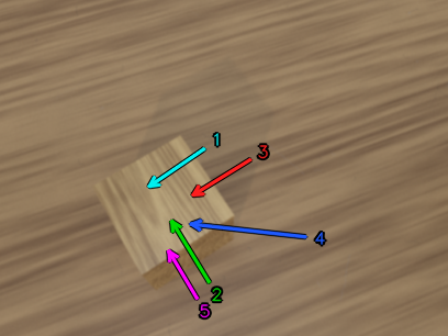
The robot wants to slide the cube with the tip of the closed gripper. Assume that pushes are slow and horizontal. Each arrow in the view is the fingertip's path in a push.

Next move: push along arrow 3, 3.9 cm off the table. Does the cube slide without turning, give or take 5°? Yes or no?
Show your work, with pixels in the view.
The push goes from (250, 159) to (193, 194).
In the view, it goes mostly left.
The center of mass is at (167, 215). Projected to the push's height, it's at (166, 211).
The push's line passes through the center of mass.
Pushing left, through the center of mass, slides it with almost no turn.
Answer: Yes
